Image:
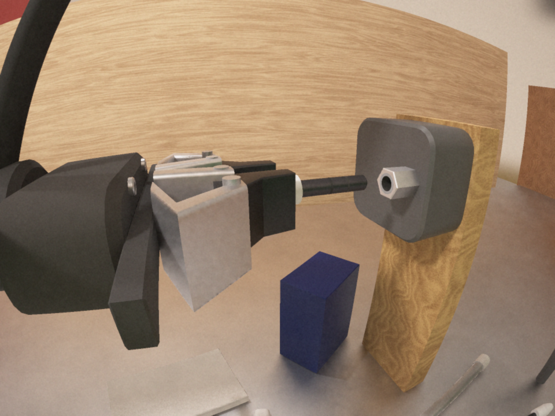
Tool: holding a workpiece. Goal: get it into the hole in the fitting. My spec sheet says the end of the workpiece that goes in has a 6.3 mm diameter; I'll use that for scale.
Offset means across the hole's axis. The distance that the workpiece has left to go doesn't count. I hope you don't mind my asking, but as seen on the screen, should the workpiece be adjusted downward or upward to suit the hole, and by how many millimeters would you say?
Downward, 2 mm

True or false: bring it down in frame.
True

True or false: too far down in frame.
False
